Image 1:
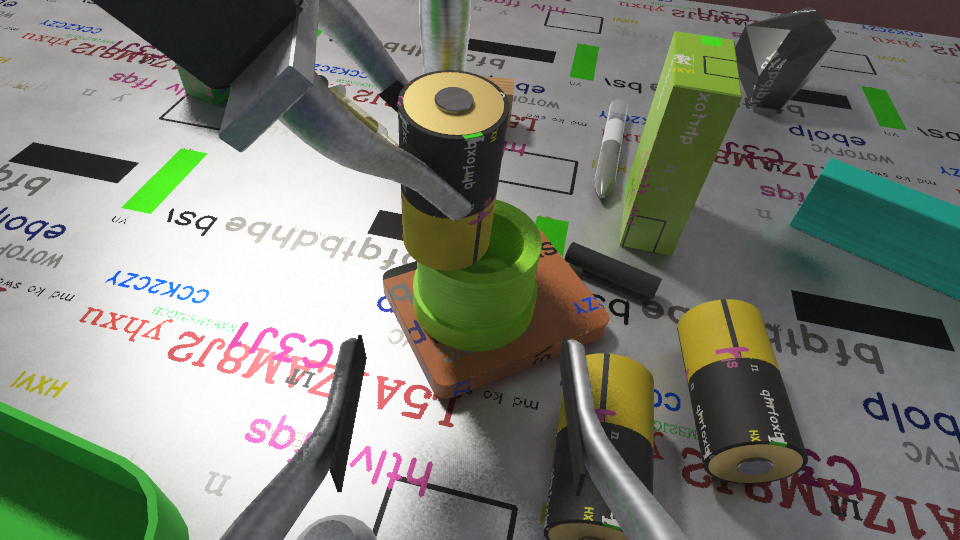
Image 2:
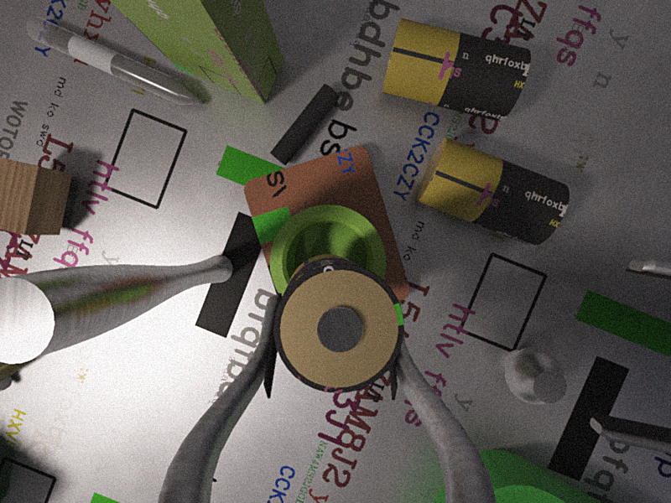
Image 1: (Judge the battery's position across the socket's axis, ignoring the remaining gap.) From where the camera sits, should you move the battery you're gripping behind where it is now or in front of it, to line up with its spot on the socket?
Behind

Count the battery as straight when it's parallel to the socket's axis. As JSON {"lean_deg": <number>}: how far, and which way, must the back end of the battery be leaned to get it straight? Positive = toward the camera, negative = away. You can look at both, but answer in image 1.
{"lean_deg": -6}

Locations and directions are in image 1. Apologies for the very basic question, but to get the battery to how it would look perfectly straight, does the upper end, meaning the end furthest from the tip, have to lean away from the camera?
Yes

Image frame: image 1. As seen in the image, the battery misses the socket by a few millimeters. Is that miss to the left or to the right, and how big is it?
To the left, 12.6 mm

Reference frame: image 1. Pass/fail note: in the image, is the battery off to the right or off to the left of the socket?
Off to the left
